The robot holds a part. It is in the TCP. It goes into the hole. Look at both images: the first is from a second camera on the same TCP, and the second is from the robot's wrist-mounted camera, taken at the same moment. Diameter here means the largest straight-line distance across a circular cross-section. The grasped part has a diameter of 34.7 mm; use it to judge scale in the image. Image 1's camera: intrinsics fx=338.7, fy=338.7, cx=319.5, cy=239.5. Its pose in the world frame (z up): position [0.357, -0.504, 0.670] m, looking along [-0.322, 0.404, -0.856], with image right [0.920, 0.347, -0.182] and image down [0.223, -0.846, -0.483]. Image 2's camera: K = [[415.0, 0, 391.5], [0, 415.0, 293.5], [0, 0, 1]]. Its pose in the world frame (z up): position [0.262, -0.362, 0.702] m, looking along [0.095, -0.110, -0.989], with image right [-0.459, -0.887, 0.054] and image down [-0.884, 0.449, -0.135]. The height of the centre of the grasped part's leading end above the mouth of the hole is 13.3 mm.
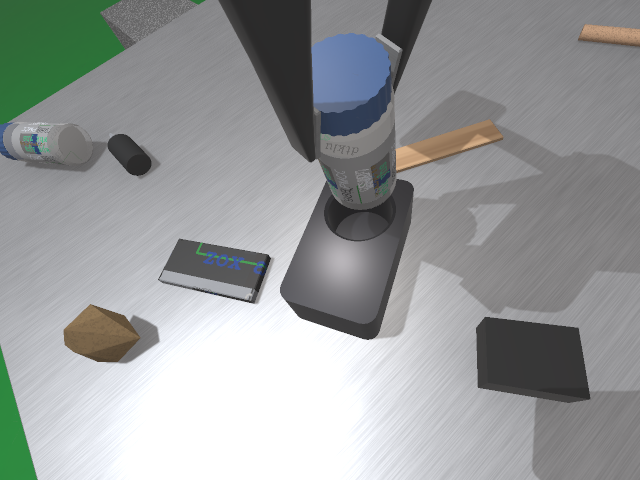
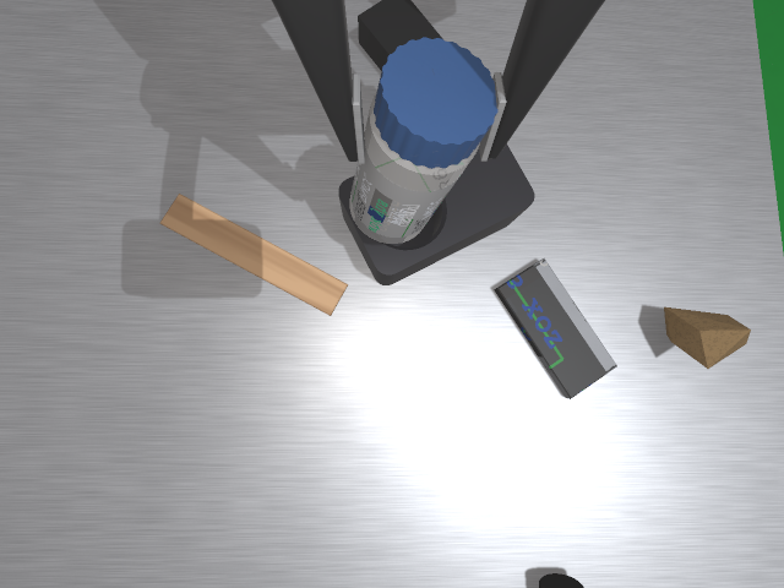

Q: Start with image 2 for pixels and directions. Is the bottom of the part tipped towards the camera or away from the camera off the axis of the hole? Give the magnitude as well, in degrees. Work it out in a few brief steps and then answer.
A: If it were straight, the part would be seen about 20° from end-on
It's seen about 27° from end-on
Its upper end leans 27 - 20 = 7° away from the camera, so its bottom points towards the camera
Answer: 7° towards
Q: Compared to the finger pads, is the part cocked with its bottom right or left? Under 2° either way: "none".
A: left
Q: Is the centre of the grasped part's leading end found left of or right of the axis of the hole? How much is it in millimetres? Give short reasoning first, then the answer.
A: Bottom at (388, 208), hole at (405, 209)
Gap along the axis ≈ 13.3 mm
Pushed straight in, it lands at (387, 217)
Its miss has a component of 16.0 px left
Scale that way ≈ 2.13 px/mm
Offset = 16.0 / 2.13 = 7.5 mm
Answer: 7.5 mm left
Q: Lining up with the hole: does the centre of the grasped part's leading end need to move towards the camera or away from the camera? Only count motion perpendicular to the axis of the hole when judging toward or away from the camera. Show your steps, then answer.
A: Image 2: bottom at (388, 208), hole at (405, 209)
Image 1: bottom at (362, 181), hole at (359, 209)
Let g be the gap along the axis, d the offset away from image 2's camera, and s the offset to the right in image 2
s ≈ -7.5 mm
In image 2 it looks -1.3 mm out along the axis: 0.34 g + 0.94 d + 0.05 s = -1.3
In image 1 it looks 14.6 mm out along the axis: 0.56 g - 0.73 d - 0.38 s = 14.6
Solving: g = 13.4 mm, d = -5.8 mm
Answer: away
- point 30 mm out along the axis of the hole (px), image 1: (354, 174)
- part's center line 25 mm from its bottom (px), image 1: (357, 155)
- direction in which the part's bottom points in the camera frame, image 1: [0.22, 0.33, 0.92]
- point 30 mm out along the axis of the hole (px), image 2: (411, 184)
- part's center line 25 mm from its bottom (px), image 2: (401, 179)
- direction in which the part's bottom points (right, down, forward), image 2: [-0.20, 0.23, 0.95]
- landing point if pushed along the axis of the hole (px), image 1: (364, 196)
